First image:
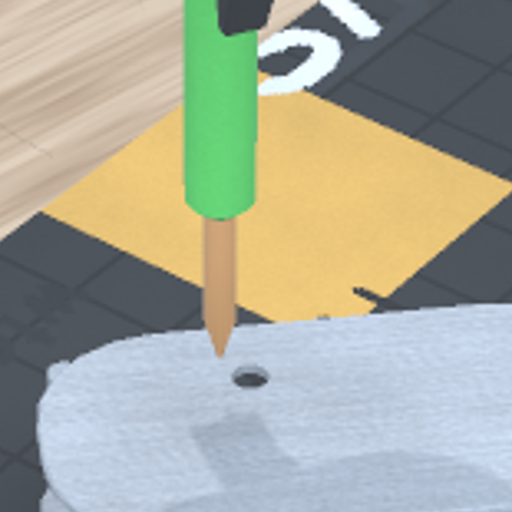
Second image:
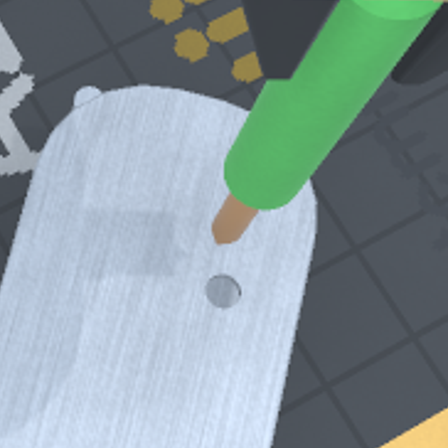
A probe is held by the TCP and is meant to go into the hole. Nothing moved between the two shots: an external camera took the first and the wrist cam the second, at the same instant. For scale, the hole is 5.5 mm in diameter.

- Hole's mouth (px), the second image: [223, 291]
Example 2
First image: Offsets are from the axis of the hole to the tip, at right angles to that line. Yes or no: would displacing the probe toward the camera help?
No
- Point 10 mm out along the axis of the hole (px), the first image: [250, 323]
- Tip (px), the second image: [217, 242]
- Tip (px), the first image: [219, 357]
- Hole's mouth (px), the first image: [250, 376]
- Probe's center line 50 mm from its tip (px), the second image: [308, 101]
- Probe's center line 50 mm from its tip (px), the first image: [220, 73]
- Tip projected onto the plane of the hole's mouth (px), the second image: [209, 256]
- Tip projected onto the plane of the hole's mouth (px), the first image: [219, 394]
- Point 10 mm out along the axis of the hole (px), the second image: [236, 273]
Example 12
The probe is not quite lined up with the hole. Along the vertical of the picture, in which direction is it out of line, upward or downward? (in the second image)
Upward
